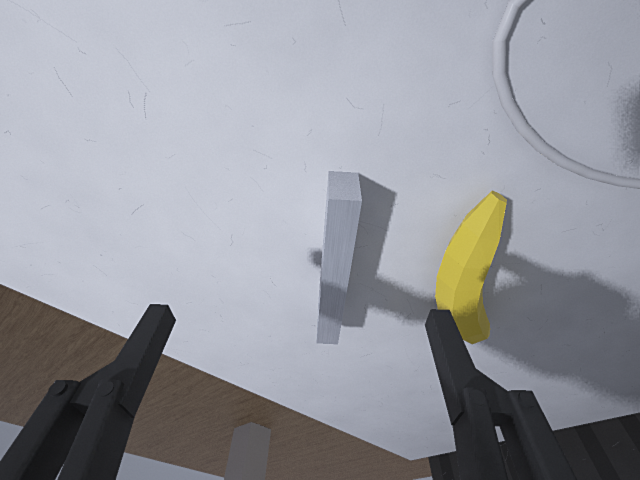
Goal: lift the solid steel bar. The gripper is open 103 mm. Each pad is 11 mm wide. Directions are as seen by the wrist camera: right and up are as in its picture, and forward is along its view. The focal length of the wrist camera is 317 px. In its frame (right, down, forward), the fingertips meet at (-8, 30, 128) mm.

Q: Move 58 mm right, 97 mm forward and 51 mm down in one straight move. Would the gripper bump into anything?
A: No

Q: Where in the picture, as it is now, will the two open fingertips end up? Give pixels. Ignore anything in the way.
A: (317, 353) and (463, 356)
